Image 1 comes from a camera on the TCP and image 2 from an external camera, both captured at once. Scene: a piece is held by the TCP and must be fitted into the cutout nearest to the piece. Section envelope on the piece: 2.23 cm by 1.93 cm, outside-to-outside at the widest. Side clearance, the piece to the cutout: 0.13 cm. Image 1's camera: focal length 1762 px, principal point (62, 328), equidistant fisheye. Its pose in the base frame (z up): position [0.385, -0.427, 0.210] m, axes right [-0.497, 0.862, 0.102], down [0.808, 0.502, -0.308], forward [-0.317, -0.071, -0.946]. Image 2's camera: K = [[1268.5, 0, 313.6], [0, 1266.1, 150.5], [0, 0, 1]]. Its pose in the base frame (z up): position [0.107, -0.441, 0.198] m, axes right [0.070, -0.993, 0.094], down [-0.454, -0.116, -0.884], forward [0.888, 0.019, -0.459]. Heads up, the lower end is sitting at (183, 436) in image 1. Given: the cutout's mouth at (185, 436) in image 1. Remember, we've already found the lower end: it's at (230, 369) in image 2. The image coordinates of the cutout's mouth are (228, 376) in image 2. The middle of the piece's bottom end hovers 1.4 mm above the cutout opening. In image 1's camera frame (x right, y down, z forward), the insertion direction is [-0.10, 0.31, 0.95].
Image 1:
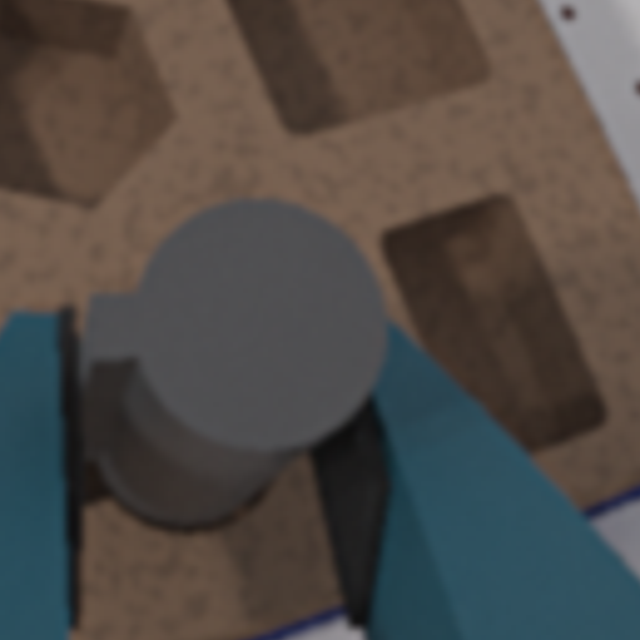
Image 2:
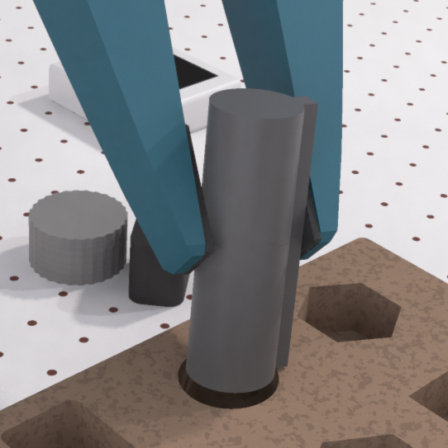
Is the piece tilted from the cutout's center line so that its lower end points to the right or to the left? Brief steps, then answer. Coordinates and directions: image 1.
Lower end at (183, 436)
50 mm back along its center line: (242, 349)
If it were straight, that would be at (285, 282)
The difference has a component of 44.3 px to the left
At about 12.05 px/mm, that's 44.3 / 12.05 = 3.7 mm
Its top leans asin(3.7 / 50) = 4° that way, so its lower end points to the right
Answer: Right
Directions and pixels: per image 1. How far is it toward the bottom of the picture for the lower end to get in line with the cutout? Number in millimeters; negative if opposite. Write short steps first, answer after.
Lower end at (183, 436), cutout at (185, 436)
Gap along the axis ≈ 1.4 mm
Pushed straight in, it lands at (181, 439)
Its miss has a component of 3.6 px toward the bottom of the picture
Scale that way ≈ 8.87 px/mm
Offset = 3.6 / 8.87 = 0.4 mm
Answer: -0.4
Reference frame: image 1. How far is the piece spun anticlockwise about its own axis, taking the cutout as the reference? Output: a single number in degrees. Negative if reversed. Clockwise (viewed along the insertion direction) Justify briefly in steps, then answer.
Across its lower end, its midline runs from (80, 439) to (285, 433)
Matched to the cutout, that would run from (86, 471) to (278, 402)
So it's rolled about 18° clockwise
Answer: -18
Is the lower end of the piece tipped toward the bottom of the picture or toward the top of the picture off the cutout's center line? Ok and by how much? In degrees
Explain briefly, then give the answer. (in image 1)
Lower end at (183, 436)
50 mm back along its center line: (242, 349)
If it were straight, that would be at (285, 282)
The difference has a component of 67.0 px toward the bottom of the picture
At about 11.72 px/mm, that's 67.0 / 11.72 = 5.7 mm
Its top leans asin(5.7 / 50) = 7° that way, so its lower end points toward the top of the picture
Answer: Up, 7 degrees
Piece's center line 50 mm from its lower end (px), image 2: (251, 154)
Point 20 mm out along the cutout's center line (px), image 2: (234, 299)
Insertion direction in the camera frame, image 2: [-0.09, 0.88, 0.46]
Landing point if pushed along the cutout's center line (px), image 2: (229, 374)
